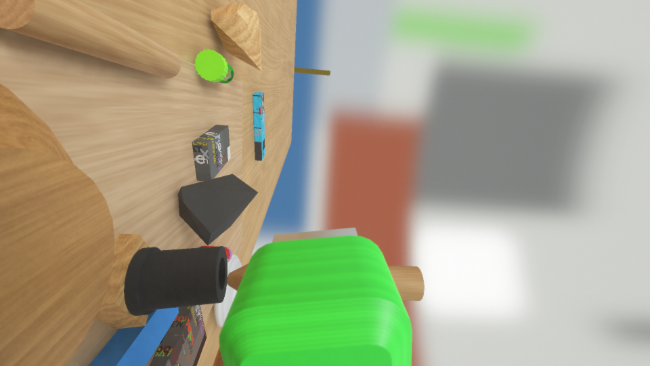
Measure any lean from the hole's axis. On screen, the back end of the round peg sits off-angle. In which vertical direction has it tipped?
Down
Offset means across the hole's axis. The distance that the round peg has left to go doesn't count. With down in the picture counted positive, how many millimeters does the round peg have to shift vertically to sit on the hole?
-3.0 mm
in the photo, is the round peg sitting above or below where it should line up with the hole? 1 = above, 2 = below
2
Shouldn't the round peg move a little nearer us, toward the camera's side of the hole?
No
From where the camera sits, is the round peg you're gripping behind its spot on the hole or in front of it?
In front
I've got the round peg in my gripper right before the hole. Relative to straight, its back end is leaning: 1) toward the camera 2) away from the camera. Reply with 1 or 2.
1
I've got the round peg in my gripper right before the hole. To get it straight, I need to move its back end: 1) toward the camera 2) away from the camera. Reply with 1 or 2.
2
